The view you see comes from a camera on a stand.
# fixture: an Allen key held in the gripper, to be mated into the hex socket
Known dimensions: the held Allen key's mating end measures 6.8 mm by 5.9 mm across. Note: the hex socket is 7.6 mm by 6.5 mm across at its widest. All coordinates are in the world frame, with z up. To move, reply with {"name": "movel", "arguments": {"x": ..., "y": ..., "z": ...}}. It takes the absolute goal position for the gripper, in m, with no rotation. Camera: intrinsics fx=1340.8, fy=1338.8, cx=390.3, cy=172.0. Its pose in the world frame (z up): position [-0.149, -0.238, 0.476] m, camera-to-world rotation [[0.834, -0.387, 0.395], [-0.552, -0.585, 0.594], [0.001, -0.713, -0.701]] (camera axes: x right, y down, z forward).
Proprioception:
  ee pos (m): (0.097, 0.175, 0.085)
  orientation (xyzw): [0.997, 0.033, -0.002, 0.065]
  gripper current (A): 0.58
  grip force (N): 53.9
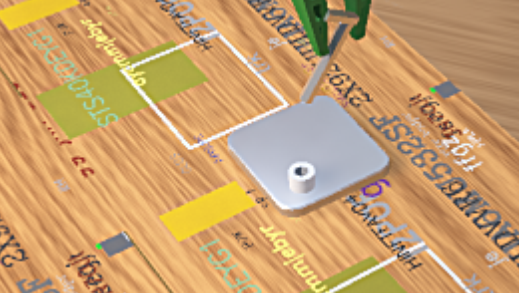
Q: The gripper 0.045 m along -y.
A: {"name": "movel", "arguments": {"x": 0.097, "y": 0.130, "z": 0.085}}
